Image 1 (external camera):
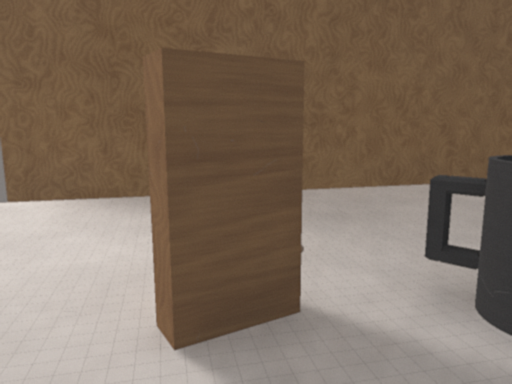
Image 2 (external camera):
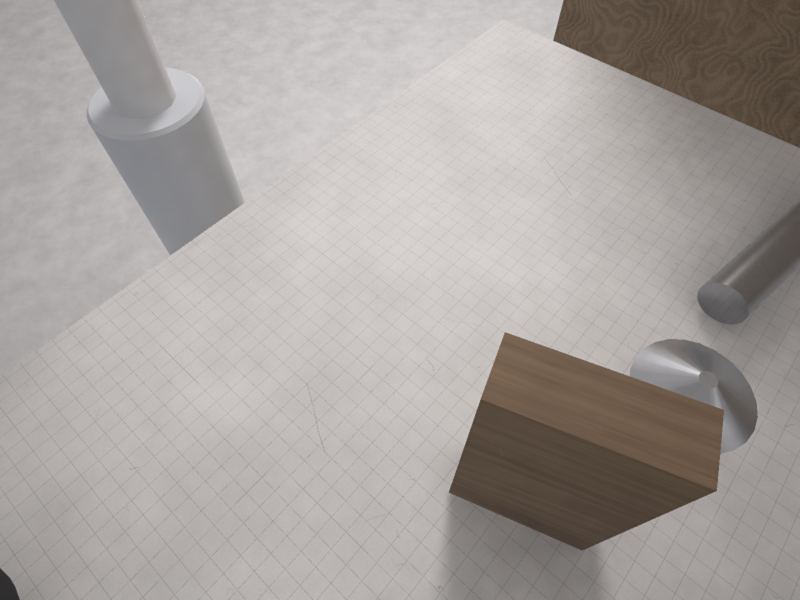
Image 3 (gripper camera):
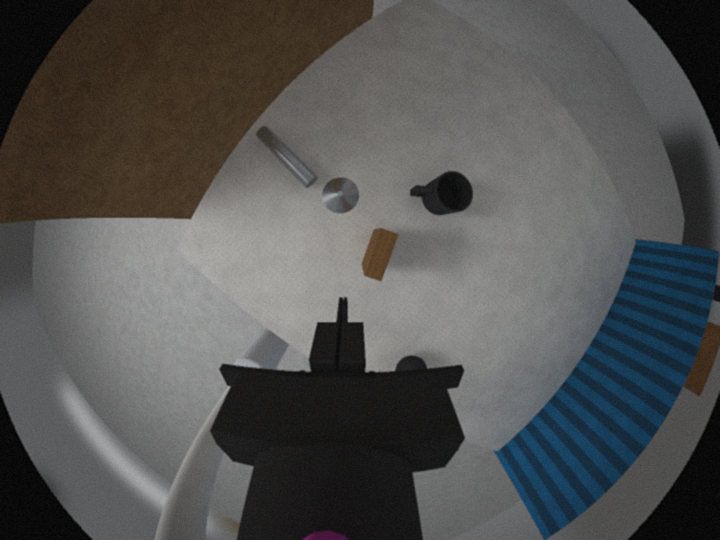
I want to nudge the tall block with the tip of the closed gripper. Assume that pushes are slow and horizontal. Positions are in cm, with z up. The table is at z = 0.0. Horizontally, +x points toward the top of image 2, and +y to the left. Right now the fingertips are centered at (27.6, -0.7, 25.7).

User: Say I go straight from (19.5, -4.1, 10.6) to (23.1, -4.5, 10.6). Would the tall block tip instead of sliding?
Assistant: Yes
